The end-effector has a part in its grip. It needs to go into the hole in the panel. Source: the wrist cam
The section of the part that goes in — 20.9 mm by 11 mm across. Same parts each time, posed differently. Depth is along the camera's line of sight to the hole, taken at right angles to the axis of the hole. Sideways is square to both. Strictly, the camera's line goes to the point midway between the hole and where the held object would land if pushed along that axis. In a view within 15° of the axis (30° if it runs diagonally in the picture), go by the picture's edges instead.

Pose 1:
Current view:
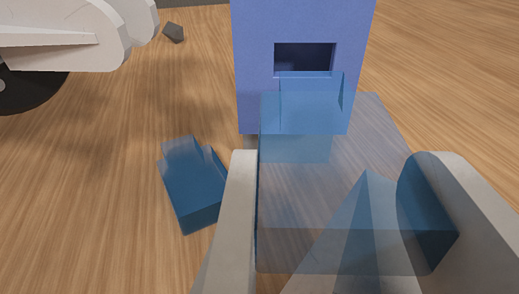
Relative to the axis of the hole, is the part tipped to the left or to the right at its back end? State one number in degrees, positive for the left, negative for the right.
0
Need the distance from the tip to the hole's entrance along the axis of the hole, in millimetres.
21 mm

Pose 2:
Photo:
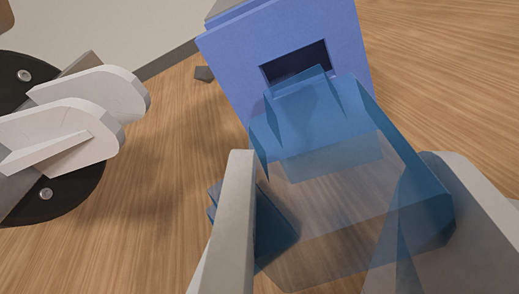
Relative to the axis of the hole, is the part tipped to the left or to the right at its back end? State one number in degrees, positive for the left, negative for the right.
-5
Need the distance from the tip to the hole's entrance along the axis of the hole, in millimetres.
6 mm

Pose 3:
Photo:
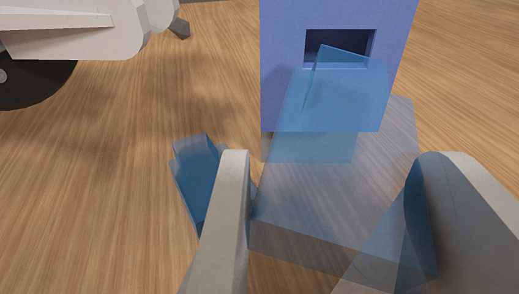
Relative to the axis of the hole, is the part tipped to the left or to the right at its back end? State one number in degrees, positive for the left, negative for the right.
+16
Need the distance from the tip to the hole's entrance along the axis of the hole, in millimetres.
14 mm

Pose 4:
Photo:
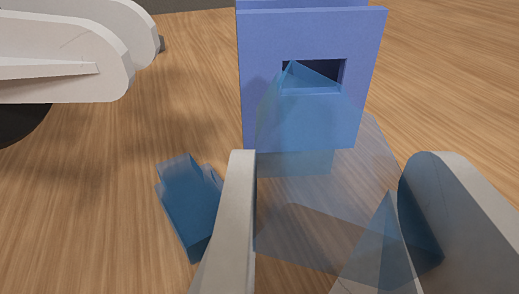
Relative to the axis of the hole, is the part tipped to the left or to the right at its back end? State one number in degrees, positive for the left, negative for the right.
+5
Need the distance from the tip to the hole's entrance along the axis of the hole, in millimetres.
13 mm

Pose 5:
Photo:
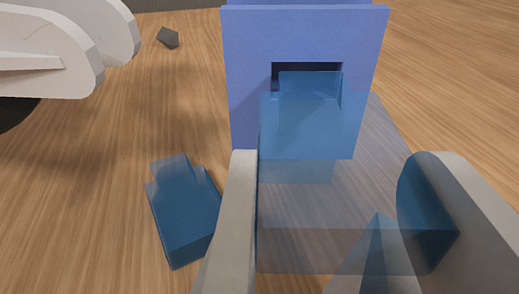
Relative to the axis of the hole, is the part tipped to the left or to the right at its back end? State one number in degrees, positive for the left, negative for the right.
0
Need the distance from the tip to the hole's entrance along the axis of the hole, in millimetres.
3 mm

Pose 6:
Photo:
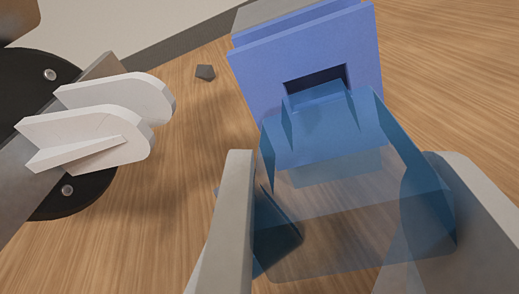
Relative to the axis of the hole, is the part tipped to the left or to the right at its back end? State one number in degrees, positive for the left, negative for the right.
0
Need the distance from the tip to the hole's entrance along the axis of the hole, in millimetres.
10 mm
